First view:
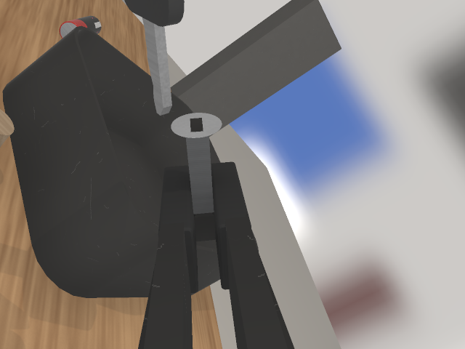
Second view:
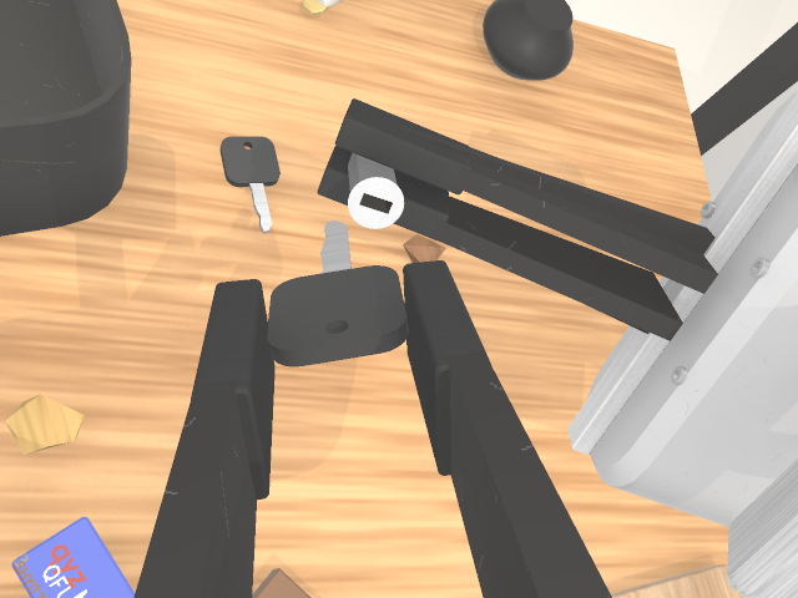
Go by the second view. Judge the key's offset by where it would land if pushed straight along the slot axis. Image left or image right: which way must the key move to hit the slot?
Image right
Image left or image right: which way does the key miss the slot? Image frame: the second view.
Image left
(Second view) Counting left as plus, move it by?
-10.0 mm
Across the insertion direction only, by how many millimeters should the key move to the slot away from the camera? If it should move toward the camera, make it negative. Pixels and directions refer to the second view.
-4.4 mm
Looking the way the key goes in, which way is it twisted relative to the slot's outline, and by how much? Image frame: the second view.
Counterclockwise, 29°
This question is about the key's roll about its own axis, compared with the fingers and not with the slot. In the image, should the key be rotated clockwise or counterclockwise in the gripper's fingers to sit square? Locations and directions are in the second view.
clockwise
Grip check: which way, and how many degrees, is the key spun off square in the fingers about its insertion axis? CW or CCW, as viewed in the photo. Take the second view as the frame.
CCW 5°
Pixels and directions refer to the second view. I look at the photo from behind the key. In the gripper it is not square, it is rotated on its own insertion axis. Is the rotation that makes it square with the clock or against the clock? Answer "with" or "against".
with
